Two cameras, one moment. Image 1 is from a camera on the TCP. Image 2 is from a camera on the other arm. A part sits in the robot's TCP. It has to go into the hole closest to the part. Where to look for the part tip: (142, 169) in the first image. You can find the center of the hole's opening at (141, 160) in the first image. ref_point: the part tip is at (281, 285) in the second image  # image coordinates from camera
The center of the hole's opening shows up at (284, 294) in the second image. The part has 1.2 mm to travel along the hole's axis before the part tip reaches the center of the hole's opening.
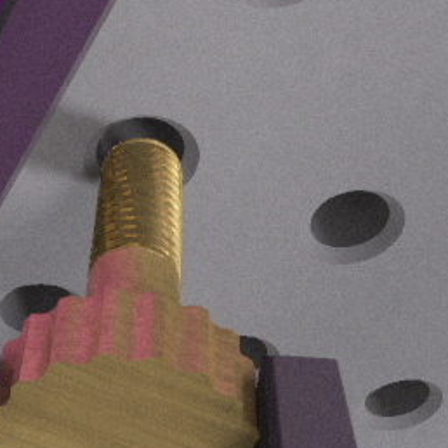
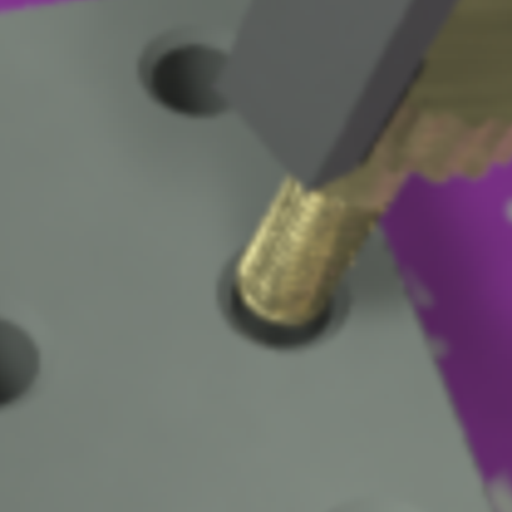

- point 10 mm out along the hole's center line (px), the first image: (147, 207)
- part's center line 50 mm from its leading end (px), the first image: (123, 427)
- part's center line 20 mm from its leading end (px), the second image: (334, 197)
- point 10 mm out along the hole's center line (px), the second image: (293, 249)
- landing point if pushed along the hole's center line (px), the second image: (279, 290)
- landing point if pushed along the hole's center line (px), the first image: (141, 164)
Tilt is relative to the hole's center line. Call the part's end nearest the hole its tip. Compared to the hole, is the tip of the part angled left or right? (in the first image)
Right.
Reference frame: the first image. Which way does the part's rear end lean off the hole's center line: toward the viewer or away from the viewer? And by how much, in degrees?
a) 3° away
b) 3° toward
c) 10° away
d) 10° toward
d
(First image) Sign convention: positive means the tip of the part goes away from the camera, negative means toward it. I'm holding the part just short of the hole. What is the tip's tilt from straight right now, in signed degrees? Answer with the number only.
10
